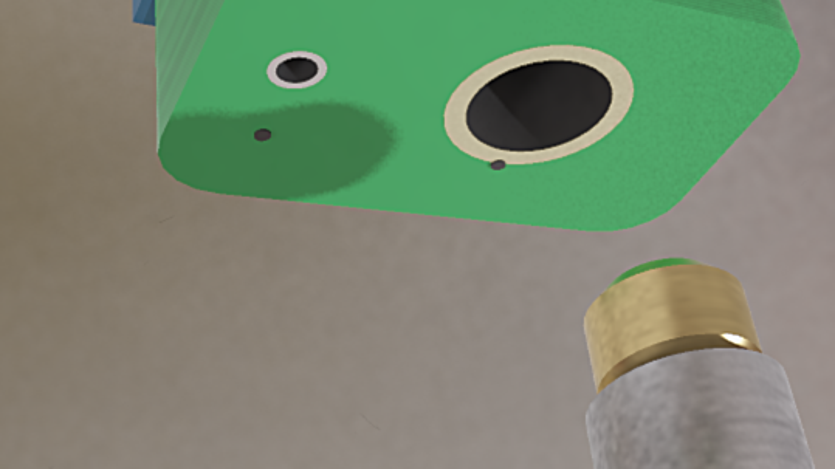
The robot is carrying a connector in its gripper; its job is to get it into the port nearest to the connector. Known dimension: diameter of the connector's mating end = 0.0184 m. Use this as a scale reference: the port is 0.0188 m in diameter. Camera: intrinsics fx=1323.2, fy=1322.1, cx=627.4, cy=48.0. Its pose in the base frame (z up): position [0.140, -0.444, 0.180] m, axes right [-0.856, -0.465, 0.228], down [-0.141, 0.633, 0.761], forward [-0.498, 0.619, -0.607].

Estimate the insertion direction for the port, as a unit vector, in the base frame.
[0.00, 0.00, -1.00]

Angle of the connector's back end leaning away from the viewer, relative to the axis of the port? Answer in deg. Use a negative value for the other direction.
-3.3

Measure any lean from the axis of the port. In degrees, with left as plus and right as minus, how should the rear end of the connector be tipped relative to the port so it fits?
-1.6°

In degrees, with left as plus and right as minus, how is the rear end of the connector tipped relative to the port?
+1.6°

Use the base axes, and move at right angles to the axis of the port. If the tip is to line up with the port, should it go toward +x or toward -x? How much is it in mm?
+x, 7 mm

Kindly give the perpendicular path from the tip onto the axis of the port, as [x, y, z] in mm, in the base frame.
[7.1, 4.4, 0.0]

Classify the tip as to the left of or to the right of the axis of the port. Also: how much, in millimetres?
right, 8 mm

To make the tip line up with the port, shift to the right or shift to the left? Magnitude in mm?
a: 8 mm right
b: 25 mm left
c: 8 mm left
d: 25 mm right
c

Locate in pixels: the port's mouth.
(539, 107)

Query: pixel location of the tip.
(659, 290)

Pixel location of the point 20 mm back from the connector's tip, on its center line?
(699, 455)

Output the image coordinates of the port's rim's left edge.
(467, 126)

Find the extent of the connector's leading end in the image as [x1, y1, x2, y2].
[603, 257, 714, 320]

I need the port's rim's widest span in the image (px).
150 px

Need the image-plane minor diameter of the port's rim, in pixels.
87 px

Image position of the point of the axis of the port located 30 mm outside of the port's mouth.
(590, 318)

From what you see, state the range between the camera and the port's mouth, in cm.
16.7 cm

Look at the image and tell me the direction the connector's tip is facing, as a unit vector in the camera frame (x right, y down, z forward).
[-0.19, -0.73, 0.65]

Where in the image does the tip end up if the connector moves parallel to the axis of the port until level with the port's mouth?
(604, 92)

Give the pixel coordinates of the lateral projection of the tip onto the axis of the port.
(587, 307)
